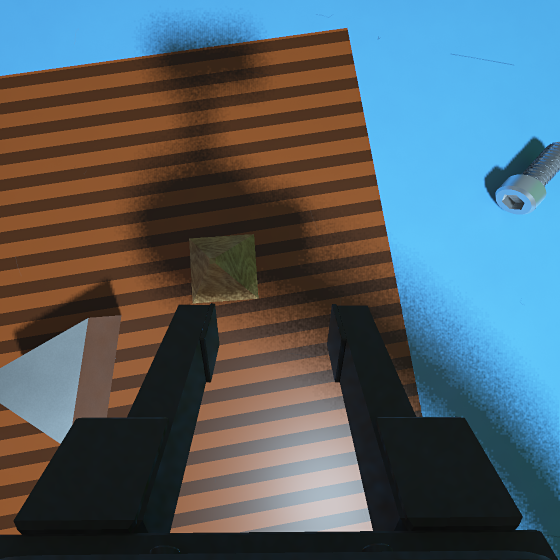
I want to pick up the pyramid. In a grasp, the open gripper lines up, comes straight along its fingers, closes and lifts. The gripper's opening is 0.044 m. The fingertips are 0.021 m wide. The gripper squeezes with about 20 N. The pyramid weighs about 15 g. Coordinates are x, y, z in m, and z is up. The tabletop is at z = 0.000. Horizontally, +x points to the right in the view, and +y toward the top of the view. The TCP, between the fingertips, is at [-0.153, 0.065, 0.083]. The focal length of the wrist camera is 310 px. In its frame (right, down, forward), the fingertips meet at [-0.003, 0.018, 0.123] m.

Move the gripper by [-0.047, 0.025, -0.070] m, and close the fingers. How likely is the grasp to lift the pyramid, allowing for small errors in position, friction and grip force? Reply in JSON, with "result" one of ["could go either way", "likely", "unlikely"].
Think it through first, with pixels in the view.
Open fingertips: [162, 276] and [233, 277]
Their height above the table: 0.013 m
Way in: a finger hits the pyramid at [231, 276].
Answer: {"result": "unlikely"}

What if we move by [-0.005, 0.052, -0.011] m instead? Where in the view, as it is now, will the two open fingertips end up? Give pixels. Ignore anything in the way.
[212, 204] and [311, 205]

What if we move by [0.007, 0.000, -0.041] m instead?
[244, 318] and [327, 319]

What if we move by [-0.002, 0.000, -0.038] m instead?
[227, 318] and [312, 318]

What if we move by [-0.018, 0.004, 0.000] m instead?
[172, 313] and [284, 314]

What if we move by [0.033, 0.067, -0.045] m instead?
[293, 197] and [372, 198]
